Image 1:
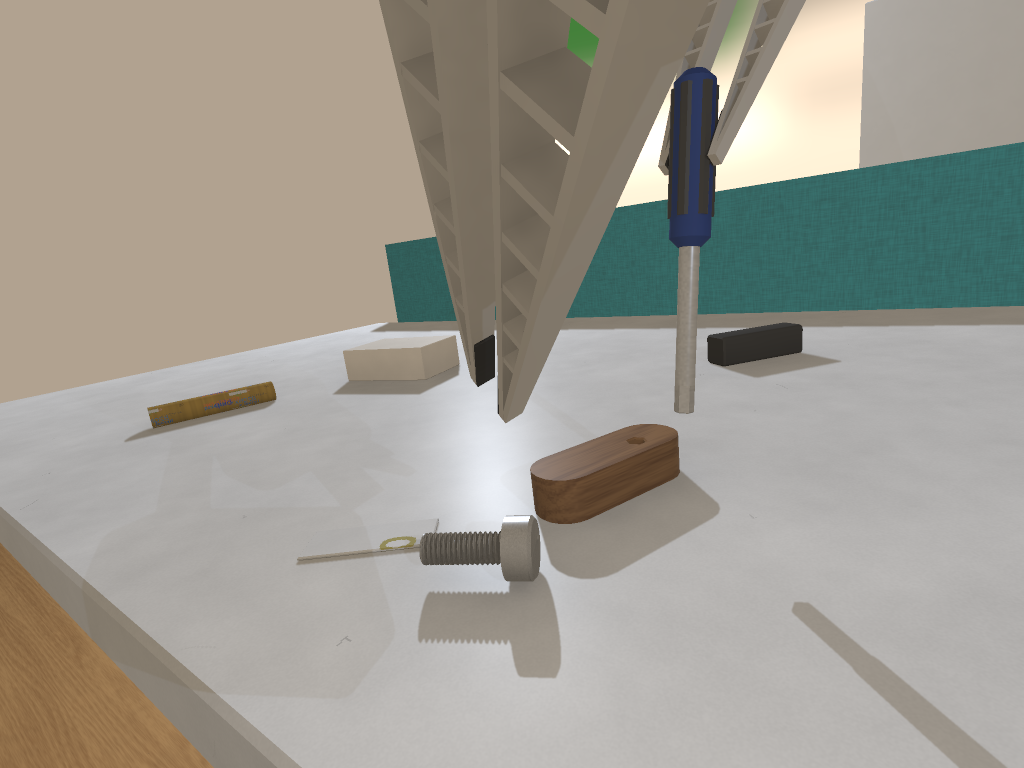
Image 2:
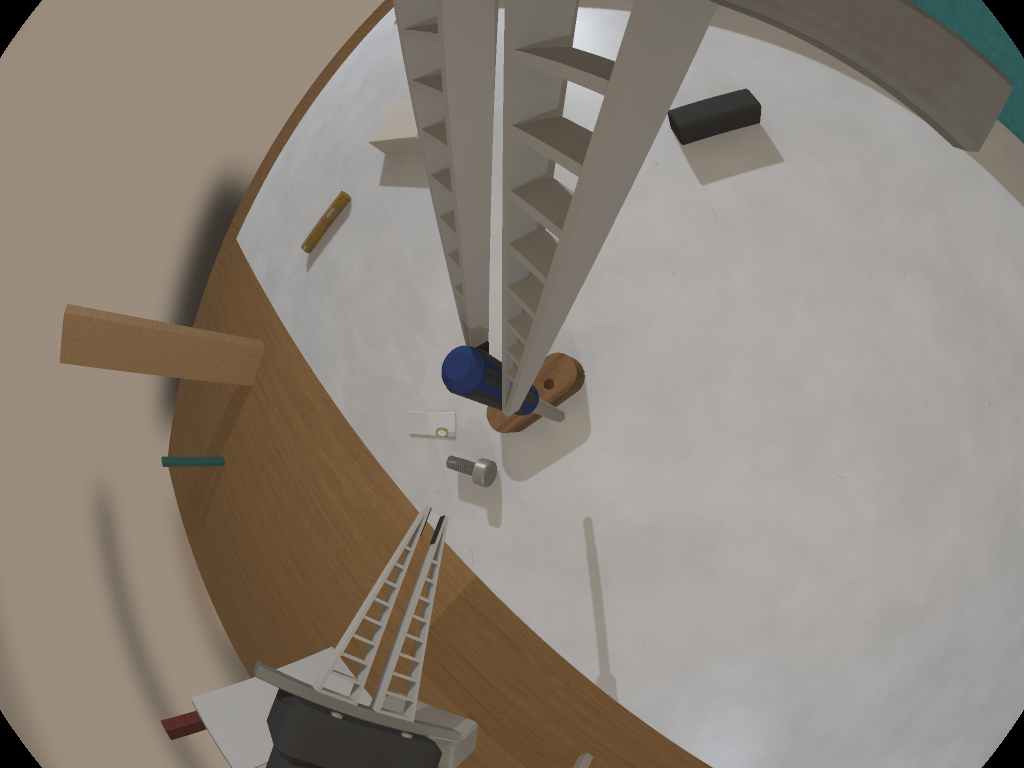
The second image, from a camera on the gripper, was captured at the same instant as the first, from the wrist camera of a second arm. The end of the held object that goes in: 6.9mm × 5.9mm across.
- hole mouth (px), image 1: (636, 440)
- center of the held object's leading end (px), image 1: (683, 412)
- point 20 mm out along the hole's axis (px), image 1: (633, 392)
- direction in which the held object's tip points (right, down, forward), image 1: [0.01, 0.99, 0.13]
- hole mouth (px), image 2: (548, 384)
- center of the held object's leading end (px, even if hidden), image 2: (559, 416)
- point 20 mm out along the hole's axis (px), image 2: (535, 381)
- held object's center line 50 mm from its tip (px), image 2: (531, 402)
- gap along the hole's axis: 16.3 mm
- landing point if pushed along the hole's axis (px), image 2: (569, 416)
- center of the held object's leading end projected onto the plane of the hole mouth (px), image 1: (685, 454)

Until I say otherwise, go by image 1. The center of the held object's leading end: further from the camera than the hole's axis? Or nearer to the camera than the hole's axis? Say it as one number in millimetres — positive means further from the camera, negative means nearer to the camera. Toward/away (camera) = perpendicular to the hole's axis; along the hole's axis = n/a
-15.8

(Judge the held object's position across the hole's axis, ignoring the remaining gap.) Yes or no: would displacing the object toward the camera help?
No

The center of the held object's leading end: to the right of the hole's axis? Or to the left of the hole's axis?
right

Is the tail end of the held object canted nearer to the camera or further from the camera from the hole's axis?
further

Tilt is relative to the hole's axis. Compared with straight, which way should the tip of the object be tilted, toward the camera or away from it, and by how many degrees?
Away from the camera, 7°

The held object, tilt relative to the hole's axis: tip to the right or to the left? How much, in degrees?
left, 4 degrees

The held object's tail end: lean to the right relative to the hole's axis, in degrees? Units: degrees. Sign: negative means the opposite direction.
4

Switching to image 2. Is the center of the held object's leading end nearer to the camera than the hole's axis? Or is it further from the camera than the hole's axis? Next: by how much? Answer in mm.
nearer, 16.3 mm

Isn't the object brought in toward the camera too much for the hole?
Yes
